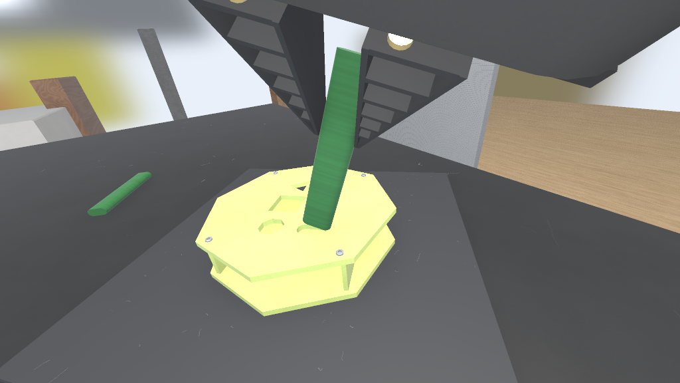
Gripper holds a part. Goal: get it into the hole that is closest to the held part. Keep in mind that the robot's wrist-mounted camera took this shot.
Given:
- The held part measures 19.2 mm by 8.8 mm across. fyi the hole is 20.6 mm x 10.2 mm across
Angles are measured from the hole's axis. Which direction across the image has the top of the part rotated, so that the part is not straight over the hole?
Right
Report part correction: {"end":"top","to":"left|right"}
{"end":"top","to":"left"}
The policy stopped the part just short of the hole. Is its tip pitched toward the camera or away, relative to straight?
Its tip is pitched away from the camera.
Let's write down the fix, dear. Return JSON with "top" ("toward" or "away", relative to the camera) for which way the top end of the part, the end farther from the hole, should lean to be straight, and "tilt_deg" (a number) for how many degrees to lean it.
{"top": "away", "tilt_deg": 8}
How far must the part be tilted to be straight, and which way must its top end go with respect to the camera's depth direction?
8 degrees, top end away from the camera
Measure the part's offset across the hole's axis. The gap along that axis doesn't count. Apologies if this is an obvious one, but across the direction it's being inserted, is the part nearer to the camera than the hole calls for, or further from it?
nearer
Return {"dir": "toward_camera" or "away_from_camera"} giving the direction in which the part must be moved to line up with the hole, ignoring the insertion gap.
{"dir": "away_from_camera"}
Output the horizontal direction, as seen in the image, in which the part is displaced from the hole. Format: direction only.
right
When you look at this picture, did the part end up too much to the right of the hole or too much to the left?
right
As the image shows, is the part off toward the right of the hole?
Yes
